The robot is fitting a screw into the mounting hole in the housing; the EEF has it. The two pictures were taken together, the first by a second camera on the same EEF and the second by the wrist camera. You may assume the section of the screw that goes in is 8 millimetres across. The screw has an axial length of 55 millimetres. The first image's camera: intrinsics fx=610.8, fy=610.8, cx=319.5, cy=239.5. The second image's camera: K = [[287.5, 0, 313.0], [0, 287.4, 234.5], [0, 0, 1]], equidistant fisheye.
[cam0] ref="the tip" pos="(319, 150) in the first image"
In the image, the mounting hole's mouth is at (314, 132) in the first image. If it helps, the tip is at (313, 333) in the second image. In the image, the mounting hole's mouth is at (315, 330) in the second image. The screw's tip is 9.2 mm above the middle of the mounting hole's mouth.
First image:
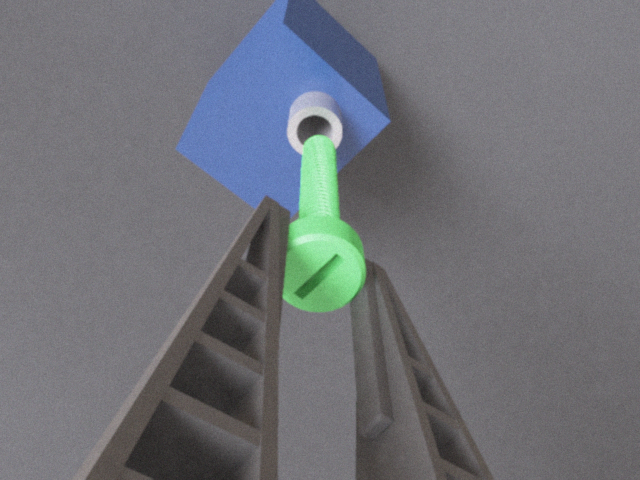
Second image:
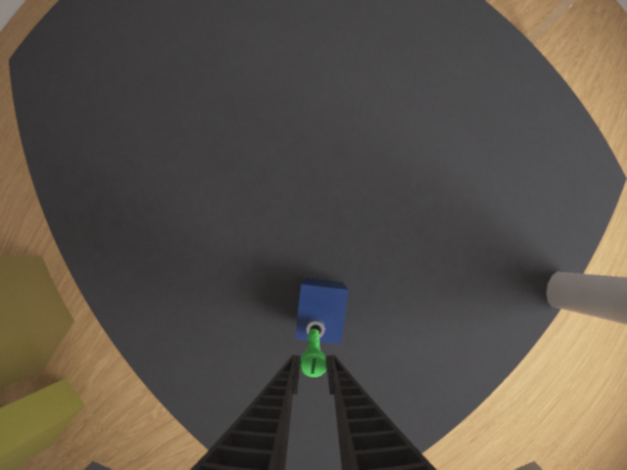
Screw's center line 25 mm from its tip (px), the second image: (313, 346)
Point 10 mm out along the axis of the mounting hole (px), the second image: (315, 333)
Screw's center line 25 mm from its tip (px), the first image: (319, 195)
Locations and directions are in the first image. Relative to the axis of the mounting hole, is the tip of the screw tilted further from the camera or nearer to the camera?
Further
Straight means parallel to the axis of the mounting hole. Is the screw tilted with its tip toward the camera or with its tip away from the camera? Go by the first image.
It's tilted 3° with its tip away from the camera.
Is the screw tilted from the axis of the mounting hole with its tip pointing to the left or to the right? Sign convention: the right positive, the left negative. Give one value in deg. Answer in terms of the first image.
0
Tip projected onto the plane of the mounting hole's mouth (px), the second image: (313, 330)
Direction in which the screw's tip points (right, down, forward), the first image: [0.00, -0.50, 0.87]
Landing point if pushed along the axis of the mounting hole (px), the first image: (319, 134)
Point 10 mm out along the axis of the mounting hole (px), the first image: (314, 149)
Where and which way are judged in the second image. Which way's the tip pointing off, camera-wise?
Toward the camera.
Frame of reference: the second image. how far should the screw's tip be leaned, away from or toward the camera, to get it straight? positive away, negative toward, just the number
+3°
